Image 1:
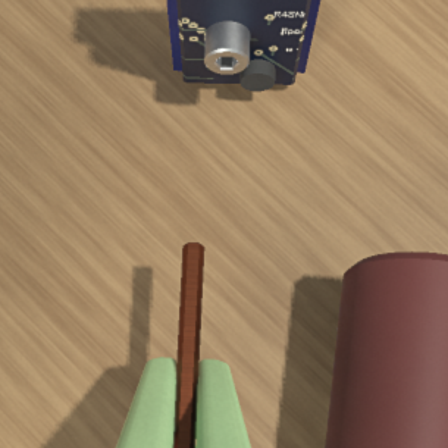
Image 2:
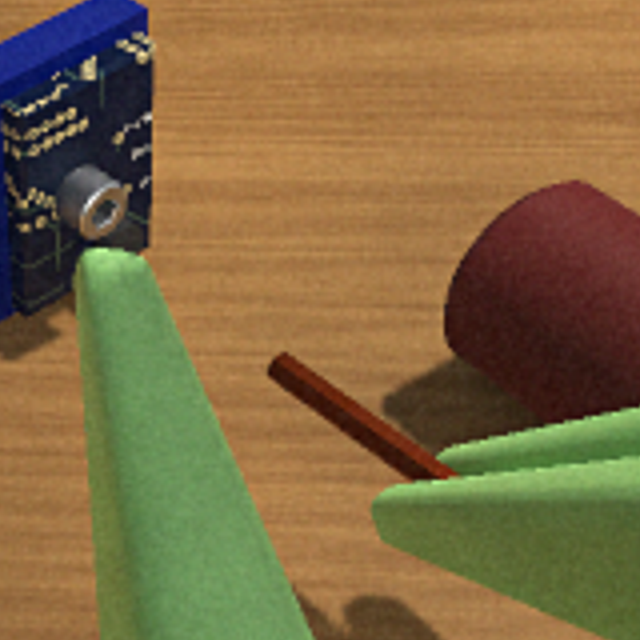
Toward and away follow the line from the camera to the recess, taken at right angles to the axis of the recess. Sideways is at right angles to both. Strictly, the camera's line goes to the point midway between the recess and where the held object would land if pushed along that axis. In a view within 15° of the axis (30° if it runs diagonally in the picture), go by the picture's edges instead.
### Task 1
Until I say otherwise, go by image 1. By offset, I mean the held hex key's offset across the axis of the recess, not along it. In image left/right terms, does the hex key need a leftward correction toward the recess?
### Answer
No

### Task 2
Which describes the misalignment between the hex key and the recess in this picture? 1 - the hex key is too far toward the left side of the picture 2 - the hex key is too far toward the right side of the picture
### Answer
1
